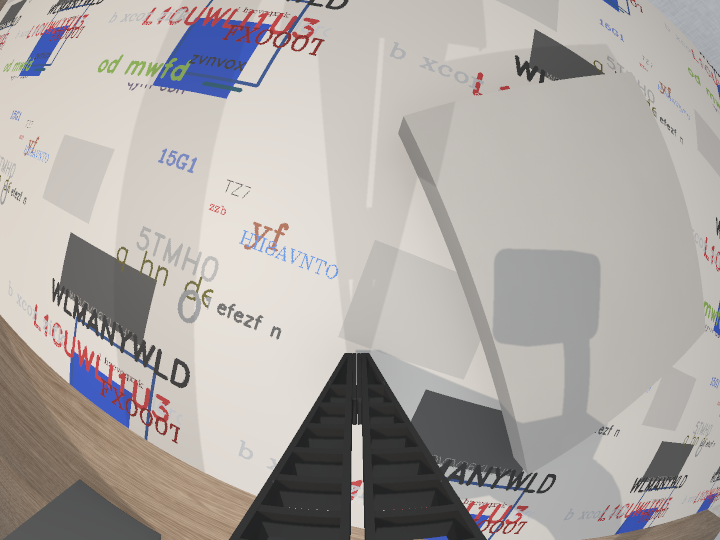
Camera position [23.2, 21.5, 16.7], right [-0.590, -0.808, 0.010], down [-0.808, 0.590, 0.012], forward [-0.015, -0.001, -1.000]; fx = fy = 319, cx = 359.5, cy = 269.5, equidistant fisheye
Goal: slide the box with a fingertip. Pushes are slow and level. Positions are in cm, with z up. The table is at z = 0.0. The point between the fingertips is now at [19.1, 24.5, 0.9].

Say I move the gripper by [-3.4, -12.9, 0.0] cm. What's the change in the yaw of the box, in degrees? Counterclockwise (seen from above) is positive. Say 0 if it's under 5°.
0
